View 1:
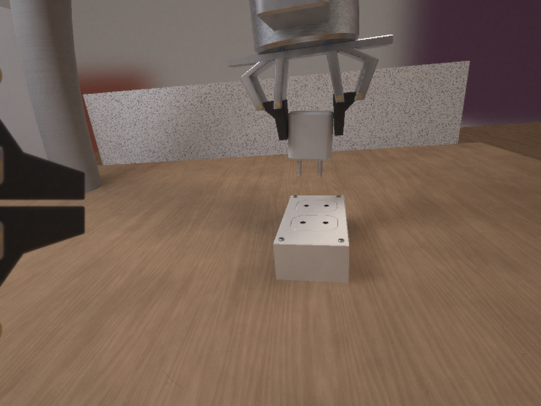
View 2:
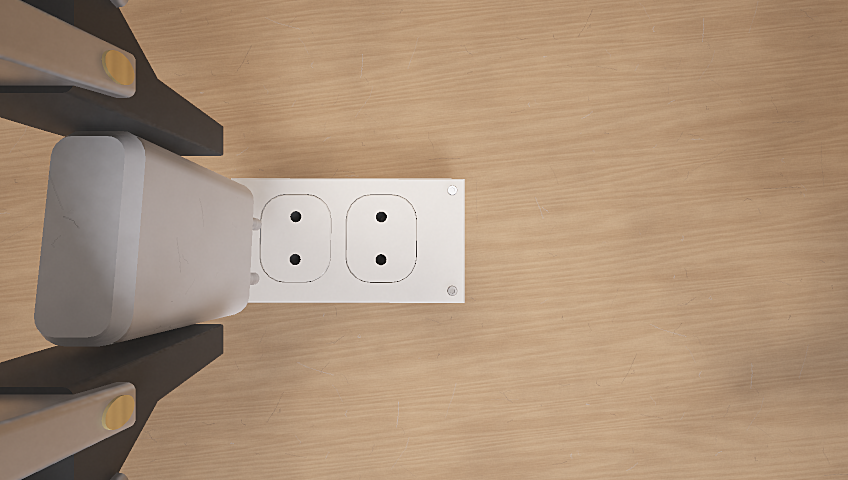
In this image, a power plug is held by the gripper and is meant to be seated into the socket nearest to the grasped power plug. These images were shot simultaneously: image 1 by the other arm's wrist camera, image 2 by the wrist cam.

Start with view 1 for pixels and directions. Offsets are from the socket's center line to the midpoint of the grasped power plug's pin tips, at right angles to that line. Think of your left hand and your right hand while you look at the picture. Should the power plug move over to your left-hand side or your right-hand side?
It should move over to the right-hand side.
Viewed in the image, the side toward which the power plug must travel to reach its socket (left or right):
Right
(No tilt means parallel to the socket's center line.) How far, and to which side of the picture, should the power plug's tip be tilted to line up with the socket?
3° to the right
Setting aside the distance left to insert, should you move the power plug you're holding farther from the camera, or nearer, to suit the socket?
Nearer
